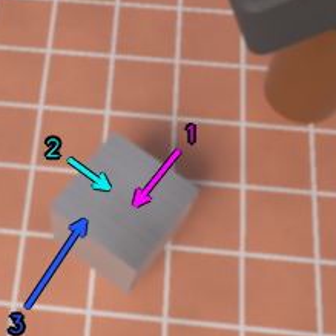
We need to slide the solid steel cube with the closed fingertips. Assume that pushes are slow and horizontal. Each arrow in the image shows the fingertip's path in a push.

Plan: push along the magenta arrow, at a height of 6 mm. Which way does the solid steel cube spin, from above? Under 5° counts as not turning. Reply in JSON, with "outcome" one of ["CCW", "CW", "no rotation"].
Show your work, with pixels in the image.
The push goes from [178, 151] to [136, 204].
In the image, it goes mostly down.
The center of mass is at [121, 216]. Projected to the push's height, it's at [118, 228].
The push's line passes through the center of mass.
Pushing down, through the center of mass, slides it with almost no turn.
Answer: {"outcome": "no rotation"}
